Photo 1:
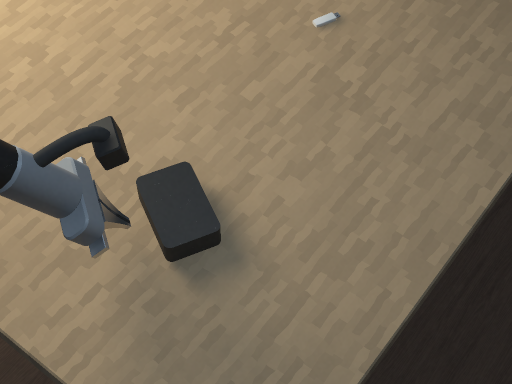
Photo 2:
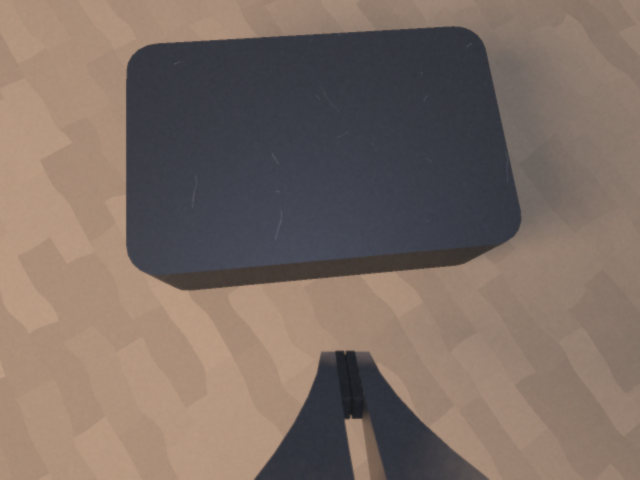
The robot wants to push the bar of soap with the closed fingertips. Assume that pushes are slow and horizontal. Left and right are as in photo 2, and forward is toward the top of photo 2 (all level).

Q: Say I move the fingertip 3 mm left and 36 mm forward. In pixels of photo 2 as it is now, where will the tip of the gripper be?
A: (329, 206)

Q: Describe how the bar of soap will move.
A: It slides along with almost no turn.

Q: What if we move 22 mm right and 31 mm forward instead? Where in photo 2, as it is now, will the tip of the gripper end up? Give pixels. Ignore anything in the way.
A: (431, 230)

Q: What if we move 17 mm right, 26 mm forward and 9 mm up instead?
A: (423, 238)

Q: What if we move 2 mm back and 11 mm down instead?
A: (340, 365)
